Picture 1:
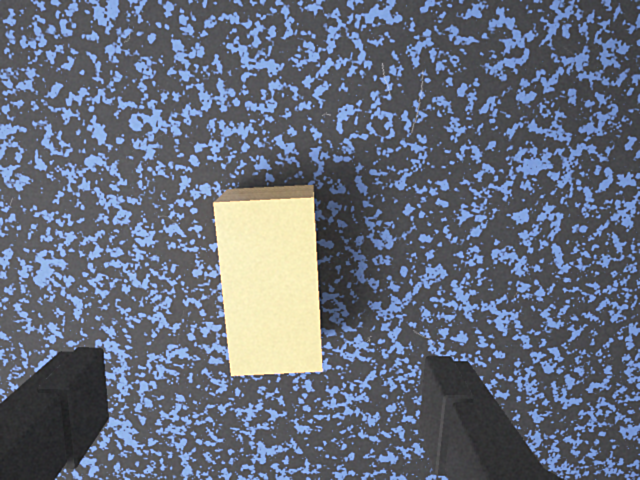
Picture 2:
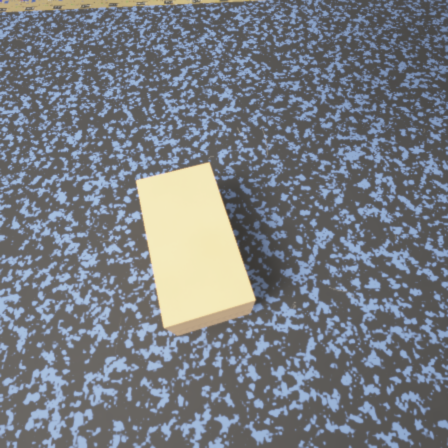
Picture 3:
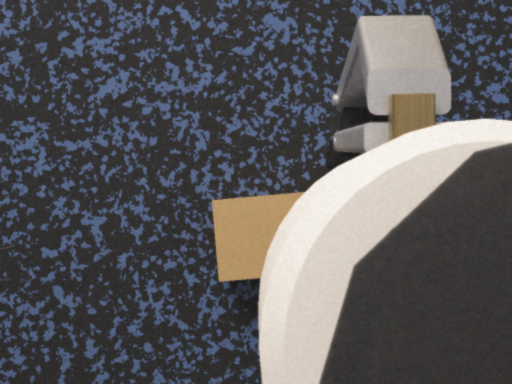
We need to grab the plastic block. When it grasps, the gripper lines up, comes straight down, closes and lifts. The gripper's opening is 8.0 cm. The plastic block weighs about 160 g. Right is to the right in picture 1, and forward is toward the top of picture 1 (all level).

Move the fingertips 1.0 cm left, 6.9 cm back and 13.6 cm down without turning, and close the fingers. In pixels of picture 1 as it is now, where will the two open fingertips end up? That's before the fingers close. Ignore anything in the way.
(199, 366) and (345, 369)

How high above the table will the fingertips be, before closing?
2.4 cm

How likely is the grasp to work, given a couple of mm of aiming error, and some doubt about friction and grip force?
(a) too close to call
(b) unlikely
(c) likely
a
